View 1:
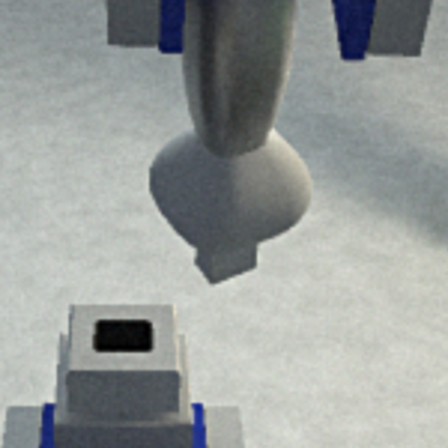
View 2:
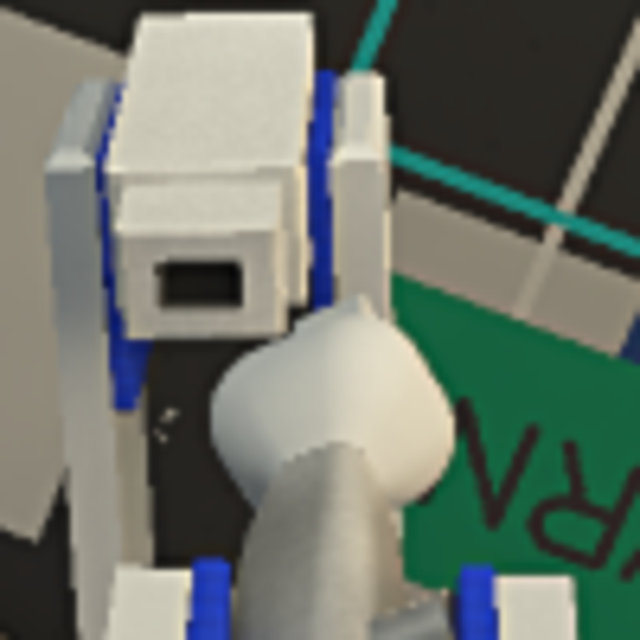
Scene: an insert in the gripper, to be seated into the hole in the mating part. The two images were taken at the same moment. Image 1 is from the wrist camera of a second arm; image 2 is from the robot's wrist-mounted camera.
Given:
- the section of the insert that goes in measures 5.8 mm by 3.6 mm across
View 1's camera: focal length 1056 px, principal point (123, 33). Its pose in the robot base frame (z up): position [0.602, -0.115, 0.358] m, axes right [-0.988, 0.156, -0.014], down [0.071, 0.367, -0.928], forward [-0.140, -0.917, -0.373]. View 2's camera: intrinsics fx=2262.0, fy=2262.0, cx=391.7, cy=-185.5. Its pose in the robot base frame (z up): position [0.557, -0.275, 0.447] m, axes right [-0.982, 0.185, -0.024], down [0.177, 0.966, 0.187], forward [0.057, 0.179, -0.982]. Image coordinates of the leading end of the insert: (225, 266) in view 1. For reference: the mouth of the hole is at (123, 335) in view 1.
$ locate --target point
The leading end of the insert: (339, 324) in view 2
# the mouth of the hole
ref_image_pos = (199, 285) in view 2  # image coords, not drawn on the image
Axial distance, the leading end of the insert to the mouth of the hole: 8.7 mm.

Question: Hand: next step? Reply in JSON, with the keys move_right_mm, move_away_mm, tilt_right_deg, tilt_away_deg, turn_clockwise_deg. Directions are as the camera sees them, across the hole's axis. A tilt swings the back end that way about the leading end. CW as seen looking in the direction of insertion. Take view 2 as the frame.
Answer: {"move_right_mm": -10.8, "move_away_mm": 3.5, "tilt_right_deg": 1, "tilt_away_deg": 0, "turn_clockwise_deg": 26}
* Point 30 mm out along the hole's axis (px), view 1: (123, 123)
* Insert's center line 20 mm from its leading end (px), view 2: (326, 503)
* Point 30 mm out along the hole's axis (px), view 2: (160, 545)
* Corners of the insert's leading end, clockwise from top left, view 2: (293, 321), (362, 290), (386, 328), (316, 358)
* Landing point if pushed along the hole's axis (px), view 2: (342, 259)
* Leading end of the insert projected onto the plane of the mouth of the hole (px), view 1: (221, 321)
